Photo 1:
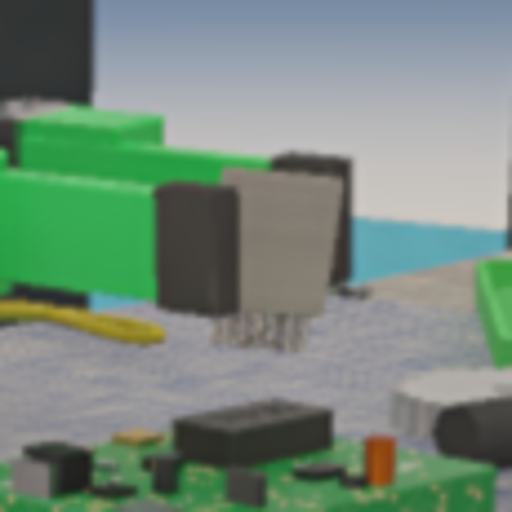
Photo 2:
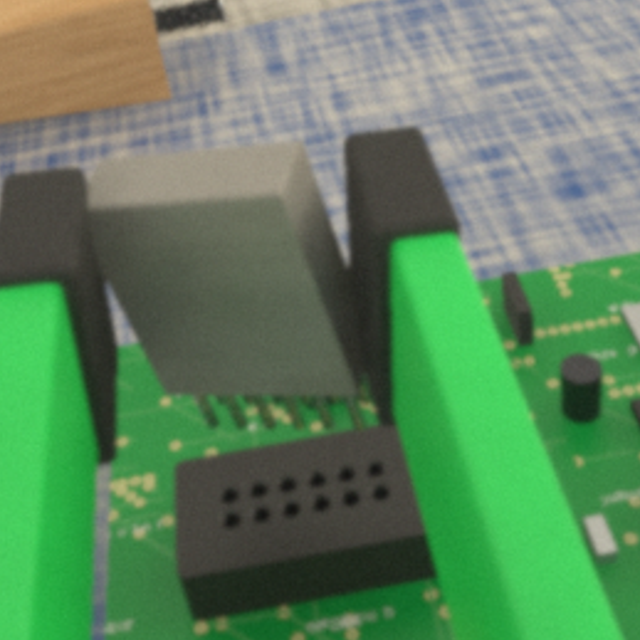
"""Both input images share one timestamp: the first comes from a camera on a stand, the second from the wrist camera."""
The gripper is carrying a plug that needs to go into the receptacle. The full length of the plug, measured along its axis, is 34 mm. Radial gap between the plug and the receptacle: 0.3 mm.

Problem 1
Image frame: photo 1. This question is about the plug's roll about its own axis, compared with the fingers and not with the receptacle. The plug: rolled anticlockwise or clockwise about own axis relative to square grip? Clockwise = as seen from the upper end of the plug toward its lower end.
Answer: Clockwise
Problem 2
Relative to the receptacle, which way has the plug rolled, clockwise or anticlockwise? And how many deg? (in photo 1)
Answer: 21.3 degrees clockwise
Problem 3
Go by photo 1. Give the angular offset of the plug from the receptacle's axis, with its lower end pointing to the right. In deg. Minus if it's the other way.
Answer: -5.9
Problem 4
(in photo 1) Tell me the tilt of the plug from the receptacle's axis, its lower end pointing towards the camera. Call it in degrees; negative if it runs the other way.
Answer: 6.7
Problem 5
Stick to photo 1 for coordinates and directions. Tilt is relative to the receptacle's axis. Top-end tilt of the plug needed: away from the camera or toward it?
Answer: The top end needs tilting 6.7° toward the camera.
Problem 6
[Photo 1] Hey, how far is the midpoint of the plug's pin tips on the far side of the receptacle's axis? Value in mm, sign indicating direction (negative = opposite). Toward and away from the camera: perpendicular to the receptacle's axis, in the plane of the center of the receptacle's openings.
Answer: -0.5
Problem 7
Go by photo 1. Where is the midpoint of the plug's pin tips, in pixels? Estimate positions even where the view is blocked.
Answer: (258, 349)
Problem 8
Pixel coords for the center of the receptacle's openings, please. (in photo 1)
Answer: (253, 413)
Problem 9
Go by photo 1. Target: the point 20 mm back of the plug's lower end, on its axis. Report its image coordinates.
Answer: (272, 247)
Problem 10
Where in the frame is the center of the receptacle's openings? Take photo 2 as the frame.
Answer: (303, 493)
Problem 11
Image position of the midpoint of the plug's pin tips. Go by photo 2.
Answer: (289, 412)
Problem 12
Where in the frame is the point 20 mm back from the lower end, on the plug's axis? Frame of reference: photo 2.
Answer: (231, 283)
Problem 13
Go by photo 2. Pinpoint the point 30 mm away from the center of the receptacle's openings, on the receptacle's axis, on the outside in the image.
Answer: (264, 301)
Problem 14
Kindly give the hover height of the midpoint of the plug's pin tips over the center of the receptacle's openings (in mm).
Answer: 13.0
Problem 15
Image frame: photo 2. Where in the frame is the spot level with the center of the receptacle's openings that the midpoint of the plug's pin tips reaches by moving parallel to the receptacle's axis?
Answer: (304, 489)
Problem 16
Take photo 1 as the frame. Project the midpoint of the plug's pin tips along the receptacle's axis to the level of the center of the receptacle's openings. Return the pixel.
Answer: (255, 414)
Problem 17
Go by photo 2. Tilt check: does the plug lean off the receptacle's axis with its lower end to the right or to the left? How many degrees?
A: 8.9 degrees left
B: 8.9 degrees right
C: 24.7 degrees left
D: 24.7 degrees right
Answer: B
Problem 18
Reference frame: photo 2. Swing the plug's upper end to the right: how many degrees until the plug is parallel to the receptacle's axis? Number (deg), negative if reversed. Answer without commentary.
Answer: 8.9
